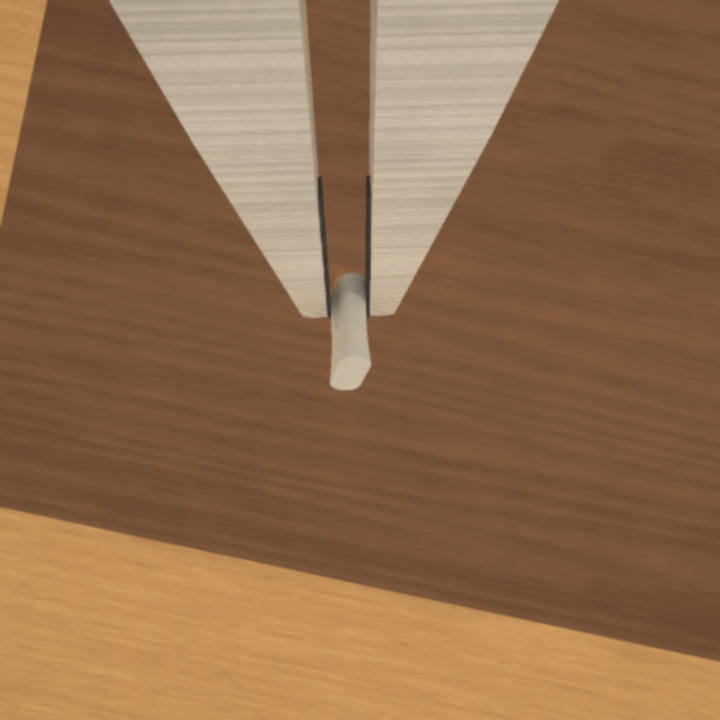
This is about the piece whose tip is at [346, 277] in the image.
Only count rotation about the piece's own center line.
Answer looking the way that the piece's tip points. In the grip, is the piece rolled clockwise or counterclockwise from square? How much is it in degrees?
clockwise, 16 deg
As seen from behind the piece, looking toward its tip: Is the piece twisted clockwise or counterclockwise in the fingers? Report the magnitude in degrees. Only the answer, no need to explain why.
clockwise, 16 deg
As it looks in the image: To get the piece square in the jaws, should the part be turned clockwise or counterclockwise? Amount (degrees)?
counterclockwise, 16 deg
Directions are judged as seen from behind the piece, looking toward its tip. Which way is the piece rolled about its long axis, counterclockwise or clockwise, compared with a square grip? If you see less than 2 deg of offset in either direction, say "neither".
clockwise
